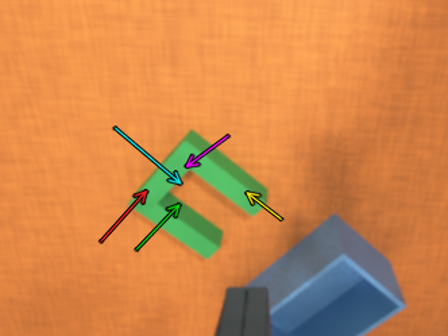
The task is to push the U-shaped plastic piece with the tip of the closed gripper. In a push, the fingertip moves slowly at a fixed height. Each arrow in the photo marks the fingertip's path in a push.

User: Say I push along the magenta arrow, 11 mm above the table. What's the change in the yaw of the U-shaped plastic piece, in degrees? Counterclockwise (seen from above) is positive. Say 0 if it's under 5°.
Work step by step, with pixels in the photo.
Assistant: The push goes from (228, 136) to (186, 166).
In the photo, it goes mostly left.
The center of mass is at (193, 191).
The push's line passes above the center of mass.
Pushing left, above the center of mass, turns it counterclockwise.
Answer: 19
